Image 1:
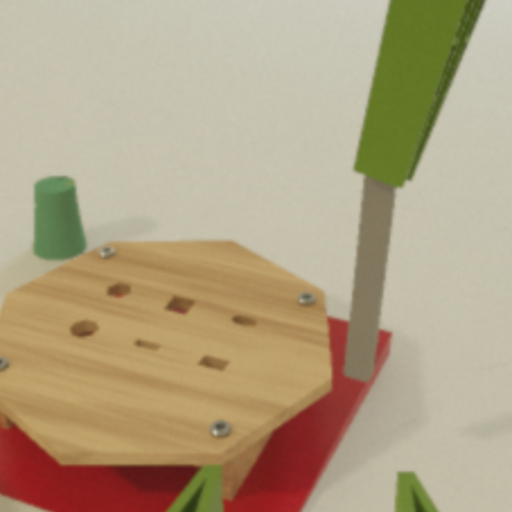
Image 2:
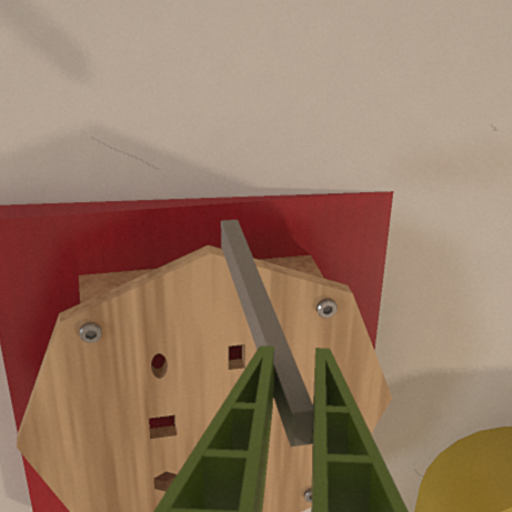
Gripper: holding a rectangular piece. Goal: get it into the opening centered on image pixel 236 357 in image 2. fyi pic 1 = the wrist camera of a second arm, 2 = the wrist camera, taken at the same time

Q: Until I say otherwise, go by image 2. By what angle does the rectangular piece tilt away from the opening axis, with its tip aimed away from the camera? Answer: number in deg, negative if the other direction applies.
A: 1

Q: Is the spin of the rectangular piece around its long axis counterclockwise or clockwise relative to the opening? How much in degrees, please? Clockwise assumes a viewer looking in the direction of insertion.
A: 0°

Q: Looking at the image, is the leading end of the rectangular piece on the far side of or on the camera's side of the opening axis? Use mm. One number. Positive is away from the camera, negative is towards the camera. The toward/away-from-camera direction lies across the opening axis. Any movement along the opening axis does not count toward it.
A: -41.9

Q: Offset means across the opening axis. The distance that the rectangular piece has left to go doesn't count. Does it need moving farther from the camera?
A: Yes.
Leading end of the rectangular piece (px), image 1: (358, 376)
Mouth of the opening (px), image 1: (213, 362)
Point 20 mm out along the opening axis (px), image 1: (211, 307)
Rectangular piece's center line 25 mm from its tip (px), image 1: (366, 302)
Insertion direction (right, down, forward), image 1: [-0.02, 0.72, 0.69]
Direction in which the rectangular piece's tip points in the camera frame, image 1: [-0.05, 0.73, 0.68]
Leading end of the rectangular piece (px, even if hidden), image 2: (229, 233)
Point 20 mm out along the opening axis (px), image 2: (251, 400)
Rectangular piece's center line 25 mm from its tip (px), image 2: (247, 281)
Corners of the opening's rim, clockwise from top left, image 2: (228, 346), (245, 344), (245, 368), (228, 370)
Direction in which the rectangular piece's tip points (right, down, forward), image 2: [-0.21, -0.52, 0.82]
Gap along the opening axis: 6.4 mm
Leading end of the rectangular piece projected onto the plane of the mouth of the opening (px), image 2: (224, 221)
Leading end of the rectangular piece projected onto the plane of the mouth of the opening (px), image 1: (356, 393)

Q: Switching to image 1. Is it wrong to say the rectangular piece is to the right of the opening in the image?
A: No

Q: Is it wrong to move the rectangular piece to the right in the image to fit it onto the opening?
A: Yes
